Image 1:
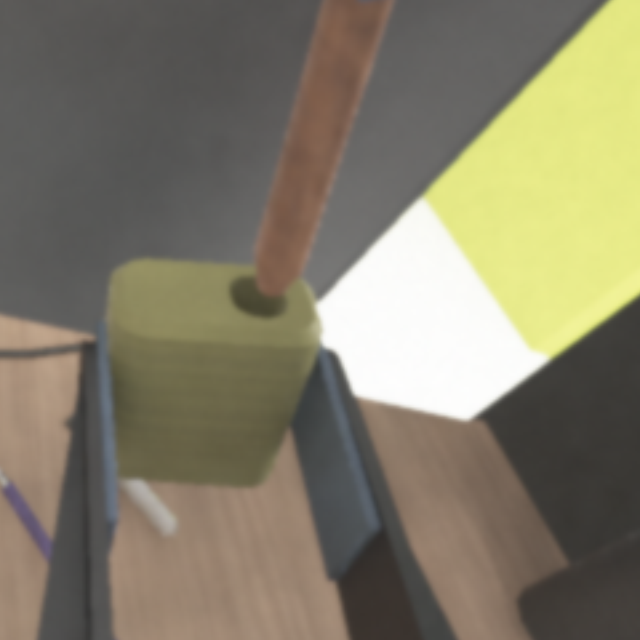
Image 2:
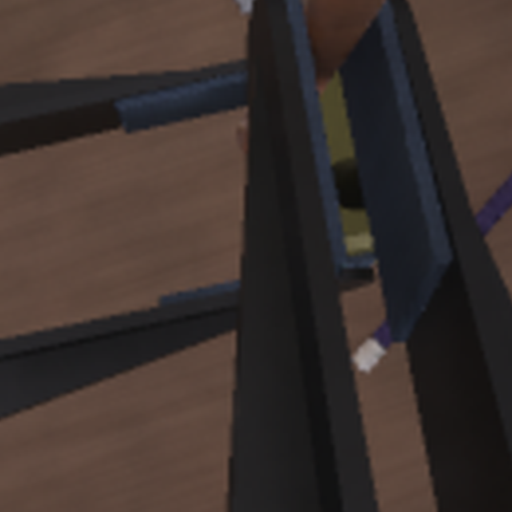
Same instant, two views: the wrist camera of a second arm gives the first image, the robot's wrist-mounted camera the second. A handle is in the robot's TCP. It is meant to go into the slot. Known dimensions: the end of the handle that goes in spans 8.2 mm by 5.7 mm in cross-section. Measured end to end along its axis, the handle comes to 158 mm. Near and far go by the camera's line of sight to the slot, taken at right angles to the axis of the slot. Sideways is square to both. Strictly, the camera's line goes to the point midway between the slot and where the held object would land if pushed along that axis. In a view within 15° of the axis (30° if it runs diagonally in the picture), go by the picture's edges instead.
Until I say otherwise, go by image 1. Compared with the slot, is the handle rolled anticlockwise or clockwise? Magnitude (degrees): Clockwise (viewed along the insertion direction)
0 degrees

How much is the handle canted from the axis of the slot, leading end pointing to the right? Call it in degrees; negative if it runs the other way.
0

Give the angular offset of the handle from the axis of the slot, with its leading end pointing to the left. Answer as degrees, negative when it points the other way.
0

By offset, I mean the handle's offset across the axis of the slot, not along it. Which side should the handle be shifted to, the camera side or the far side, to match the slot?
The far side, 20.2 mm.

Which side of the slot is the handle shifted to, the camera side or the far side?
The camera side, 20.2 mm.

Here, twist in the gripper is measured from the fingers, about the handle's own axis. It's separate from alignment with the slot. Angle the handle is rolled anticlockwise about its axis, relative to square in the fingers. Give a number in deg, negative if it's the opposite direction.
+8
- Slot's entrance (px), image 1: (258, 296)
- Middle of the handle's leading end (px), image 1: (270, 285)
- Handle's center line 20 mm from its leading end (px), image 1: (312, 146)
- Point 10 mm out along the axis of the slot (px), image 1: (272, 245)
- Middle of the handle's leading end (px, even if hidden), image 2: (257, 143)
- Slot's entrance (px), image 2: (360, 183)
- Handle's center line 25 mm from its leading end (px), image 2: (286, 95)
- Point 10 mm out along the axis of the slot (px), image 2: (375, 168)
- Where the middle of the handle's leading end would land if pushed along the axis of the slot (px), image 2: (242, 169)
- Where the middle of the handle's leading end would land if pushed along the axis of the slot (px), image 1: (243, 374)

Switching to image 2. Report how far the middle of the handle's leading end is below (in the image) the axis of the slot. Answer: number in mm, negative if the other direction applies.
-2.6

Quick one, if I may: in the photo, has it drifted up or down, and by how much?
Up, 2.6 mm

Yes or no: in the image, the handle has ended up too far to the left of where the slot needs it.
Yes

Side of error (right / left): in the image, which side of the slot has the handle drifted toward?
Left
